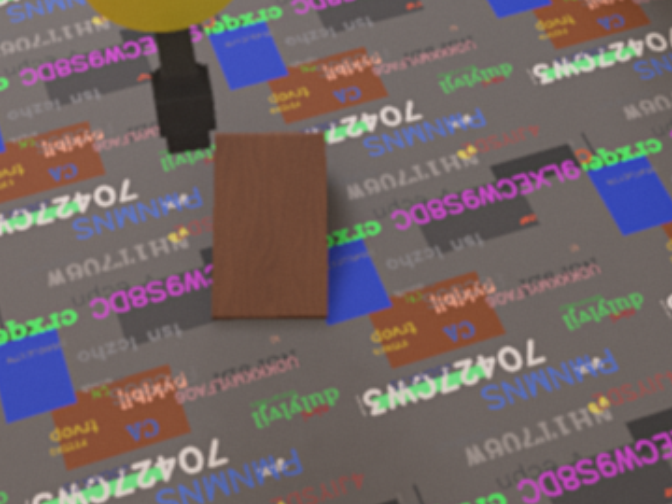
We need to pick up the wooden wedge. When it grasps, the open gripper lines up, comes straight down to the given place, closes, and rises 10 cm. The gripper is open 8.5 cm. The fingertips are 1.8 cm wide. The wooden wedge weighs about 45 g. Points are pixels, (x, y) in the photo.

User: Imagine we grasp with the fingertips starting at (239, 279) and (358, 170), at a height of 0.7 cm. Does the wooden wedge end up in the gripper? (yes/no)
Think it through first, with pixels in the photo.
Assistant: Way in: a finger hits the wooden wedge at (225, 266).
Answer: no
